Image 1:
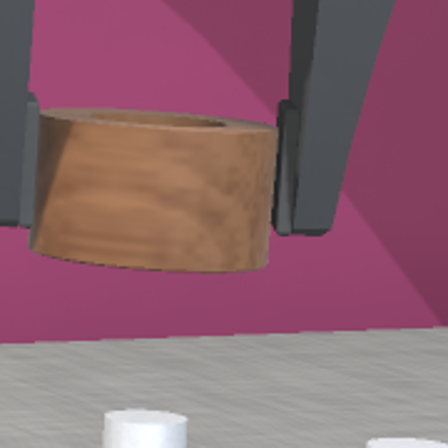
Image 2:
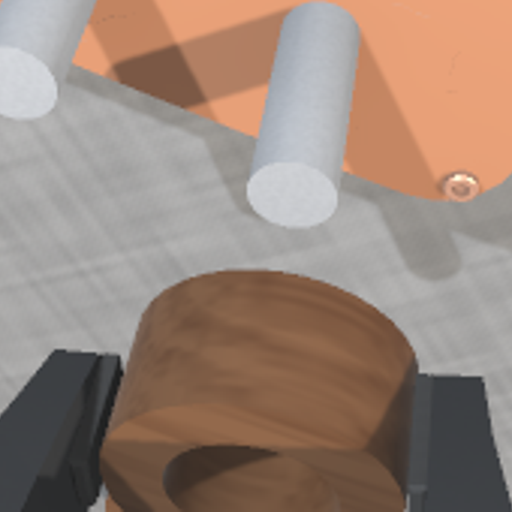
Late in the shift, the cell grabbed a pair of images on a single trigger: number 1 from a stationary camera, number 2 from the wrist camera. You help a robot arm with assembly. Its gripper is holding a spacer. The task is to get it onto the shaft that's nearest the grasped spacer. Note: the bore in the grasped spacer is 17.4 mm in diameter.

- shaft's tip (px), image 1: (146, 417)
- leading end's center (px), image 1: (146, 257)
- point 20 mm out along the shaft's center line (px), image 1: (154, 259)
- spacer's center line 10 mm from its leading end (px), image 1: (153, 178)
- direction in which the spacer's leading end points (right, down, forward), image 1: [-0.06, 0.98, 0.17]
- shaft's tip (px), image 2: (292, 195)
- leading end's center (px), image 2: (276, 362)
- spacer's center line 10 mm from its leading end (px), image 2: (261, 436)
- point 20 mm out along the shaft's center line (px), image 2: (269, 327)
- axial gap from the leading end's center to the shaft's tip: 19 mm
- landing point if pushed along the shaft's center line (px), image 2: (297, 234)
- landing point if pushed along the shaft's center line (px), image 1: (138, 408)
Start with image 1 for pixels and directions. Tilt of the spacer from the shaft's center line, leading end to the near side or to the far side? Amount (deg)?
1° to the near side
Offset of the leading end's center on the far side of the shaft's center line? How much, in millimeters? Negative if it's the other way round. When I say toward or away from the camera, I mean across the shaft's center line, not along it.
+6
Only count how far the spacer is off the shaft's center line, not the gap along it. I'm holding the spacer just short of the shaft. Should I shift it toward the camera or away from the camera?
I should shift it toward the camera.
